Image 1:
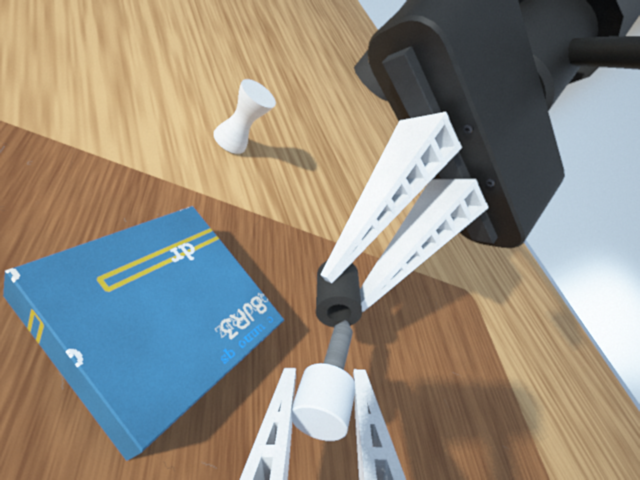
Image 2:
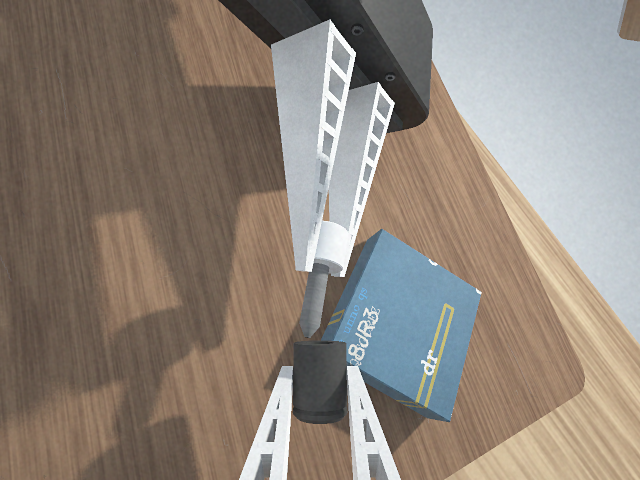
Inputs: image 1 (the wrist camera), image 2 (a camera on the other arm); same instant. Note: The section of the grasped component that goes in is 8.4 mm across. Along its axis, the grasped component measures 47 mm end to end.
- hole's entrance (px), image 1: (338, 312)
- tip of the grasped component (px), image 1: (345, 322)
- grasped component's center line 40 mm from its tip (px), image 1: (322, 405)
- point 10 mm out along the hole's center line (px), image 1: (339, 330)
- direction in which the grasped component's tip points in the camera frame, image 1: [0.26, -0.54, 0.80]
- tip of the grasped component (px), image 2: (307, 337)
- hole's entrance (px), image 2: (320, 342)
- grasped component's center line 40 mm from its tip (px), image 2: (323, 244)
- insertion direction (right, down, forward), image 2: [0.00, 0.98, -0.20]
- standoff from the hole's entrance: 2.0 mm
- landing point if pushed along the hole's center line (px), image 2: (307, 342)
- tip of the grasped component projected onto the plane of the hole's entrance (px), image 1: (345, 318)

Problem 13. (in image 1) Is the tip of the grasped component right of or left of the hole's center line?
right

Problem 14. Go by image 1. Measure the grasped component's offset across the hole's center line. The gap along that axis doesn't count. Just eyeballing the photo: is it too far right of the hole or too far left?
It's too far right.

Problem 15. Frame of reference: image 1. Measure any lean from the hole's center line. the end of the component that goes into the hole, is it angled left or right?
right

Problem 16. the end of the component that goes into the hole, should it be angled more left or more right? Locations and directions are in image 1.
left

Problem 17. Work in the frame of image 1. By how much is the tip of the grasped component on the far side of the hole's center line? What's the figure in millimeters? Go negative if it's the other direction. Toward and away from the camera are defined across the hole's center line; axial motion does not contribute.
4.2

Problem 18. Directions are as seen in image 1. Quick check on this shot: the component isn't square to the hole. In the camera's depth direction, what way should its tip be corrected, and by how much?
Toward the camera, 3°

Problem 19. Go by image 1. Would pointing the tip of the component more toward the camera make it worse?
No
